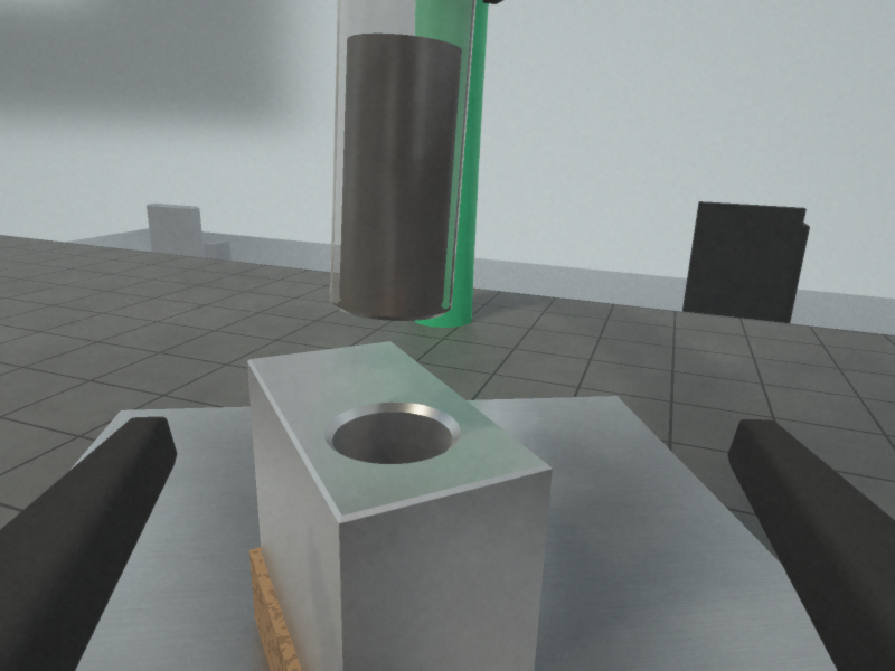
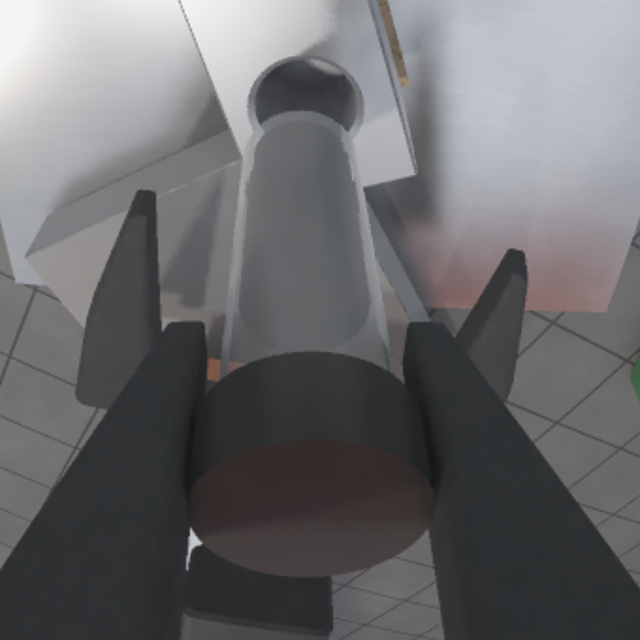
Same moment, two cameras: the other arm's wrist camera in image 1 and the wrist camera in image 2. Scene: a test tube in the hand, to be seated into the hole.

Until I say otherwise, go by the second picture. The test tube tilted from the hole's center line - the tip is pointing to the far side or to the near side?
far side

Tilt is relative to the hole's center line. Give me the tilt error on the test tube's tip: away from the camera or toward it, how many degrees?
Away from the camera, 2°

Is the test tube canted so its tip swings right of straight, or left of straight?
Left

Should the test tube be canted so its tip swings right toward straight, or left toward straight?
Right

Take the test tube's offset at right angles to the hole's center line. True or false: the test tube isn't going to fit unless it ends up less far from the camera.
False
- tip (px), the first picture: (391, 307)
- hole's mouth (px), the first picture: (393, 430)
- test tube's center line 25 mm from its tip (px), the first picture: (398, 176)
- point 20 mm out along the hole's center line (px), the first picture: (393, 339)
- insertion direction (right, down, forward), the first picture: [-0.03, 0.95, 0.31]
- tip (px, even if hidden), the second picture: (300, 160)
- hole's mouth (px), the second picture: (305, 109)
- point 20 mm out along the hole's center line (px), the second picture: (302, 149)
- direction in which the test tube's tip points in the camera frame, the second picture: [-0.02, -0.54, 0.84]
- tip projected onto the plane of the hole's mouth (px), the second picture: (304, 106)
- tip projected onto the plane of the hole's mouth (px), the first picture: (391, 428)
